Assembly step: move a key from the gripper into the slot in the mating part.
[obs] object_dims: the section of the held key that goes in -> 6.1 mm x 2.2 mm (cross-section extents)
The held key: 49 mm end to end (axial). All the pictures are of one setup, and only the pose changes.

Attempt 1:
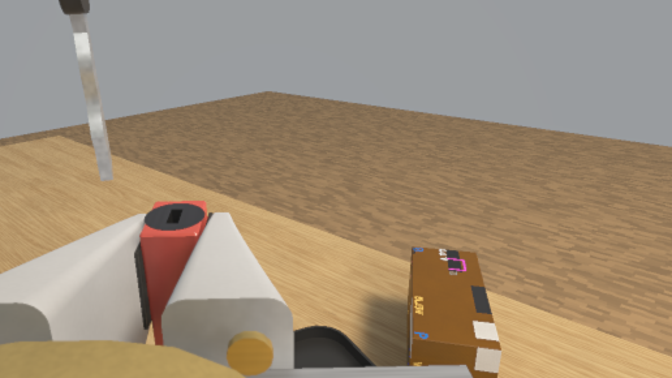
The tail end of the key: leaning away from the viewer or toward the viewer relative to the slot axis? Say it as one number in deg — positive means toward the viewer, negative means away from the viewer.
-3

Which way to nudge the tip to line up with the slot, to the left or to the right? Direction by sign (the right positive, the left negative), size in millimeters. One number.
11.6
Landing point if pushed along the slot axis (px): (114, 224)
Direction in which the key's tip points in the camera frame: [0.05, 0.93, 0.37]

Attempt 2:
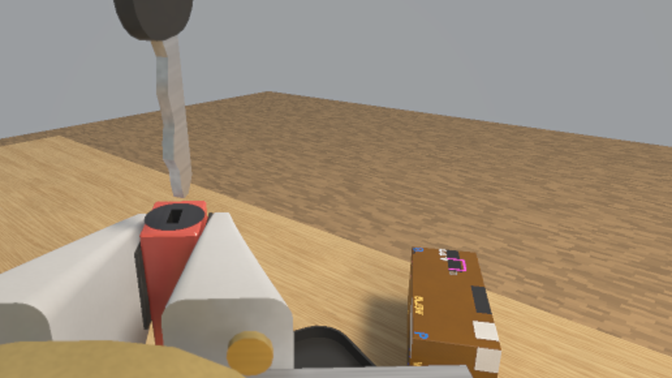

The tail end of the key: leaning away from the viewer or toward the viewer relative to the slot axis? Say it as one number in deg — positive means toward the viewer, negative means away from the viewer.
5

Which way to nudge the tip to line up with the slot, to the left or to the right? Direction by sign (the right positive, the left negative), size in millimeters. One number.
-1.6

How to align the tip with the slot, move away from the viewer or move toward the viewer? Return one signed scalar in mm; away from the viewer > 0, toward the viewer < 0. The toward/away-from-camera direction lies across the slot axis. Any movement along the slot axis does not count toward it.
4.2
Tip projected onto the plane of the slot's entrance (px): (184, 224)
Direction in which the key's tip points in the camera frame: [0.01, 0.87, 0.49]

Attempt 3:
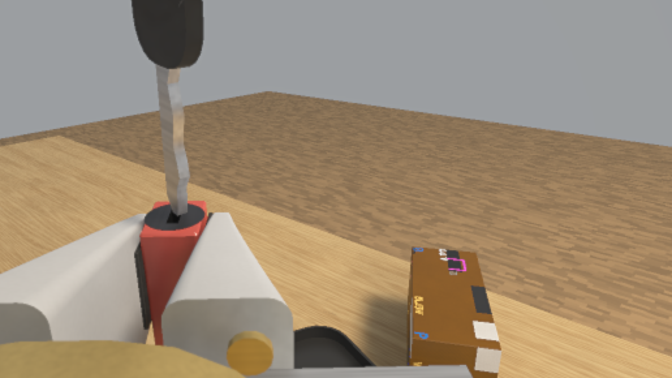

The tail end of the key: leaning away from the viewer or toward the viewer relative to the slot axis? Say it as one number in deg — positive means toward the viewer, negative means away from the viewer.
3

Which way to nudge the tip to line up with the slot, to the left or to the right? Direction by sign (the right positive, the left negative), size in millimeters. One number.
-1.1
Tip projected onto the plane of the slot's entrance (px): (180, 216)
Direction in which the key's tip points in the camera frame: [-0.02, 0.89, 0.45]

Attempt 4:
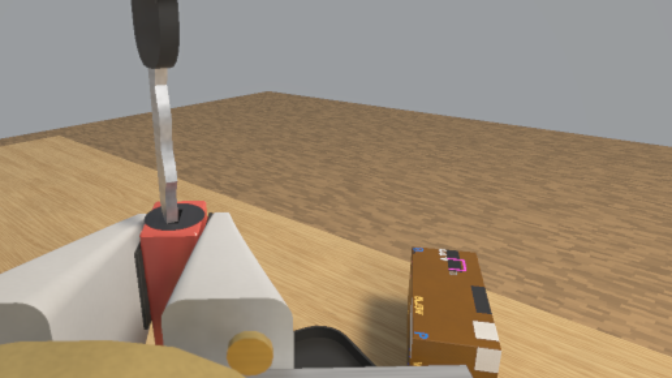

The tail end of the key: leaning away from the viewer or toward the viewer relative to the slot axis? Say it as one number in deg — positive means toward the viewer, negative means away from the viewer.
-5

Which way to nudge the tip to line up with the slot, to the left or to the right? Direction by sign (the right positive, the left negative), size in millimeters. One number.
0.8

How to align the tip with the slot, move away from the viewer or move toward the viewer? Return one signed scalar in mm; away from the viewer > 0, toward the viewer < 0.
2.3
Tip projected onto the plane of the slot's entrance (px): (171, 222)
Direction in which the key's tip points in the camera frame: [0.01, 0.95, 0.32]

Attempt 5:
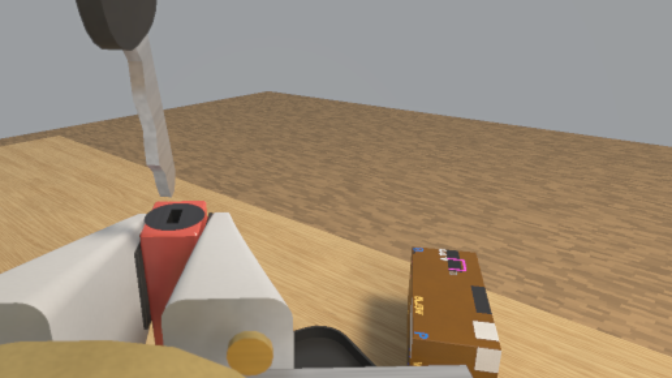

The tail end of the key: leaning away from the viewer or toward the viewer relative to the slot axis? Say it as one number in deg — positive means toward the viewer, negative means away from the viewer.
16

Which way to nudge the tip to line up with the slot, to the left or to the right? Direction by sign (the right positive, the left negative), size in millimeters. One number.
0.9

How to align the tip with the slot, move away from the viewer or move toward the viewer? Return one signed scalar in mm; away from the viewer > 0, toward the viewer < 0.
7.6
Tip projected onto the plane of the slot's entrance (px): (172, 234)
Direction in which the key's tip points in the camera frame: [0.03, 0.76, 0.65]

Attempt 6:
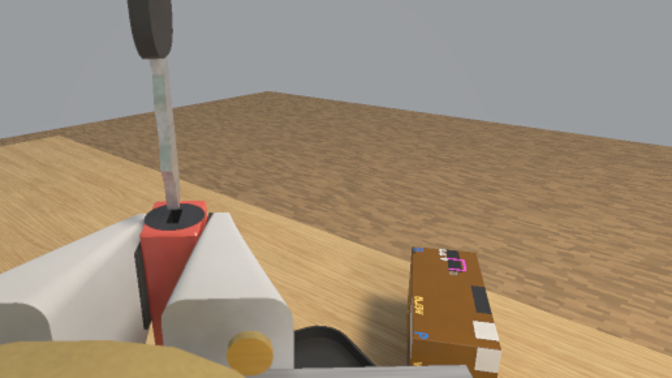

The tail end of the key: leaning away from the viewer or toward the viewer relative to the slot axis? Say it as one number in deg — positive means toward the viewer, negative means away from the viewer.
0

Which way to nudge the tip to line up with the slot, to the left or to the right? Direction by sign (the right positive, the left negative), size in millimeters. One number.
0.0

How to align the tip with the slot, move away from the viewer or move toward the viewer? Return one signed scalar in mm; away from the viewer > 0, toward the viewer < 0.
0.0
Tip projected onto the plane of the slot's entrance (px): (174, 216)
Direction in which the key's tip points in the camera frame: [0.02, 0.91, 0.41]

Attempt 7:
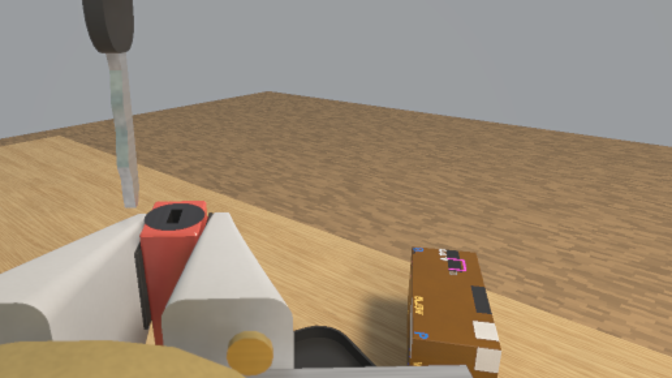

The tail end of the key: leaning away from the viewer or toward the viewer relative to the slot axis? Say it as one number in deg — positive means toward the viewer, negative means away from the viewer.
-5

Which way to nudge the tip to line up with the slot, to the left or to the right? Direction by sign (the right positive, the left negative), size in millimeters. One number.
8.1
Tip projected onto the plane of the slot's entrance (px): (133, 218)
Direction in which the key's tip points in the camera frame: [0.01, 0.95, 0.32]
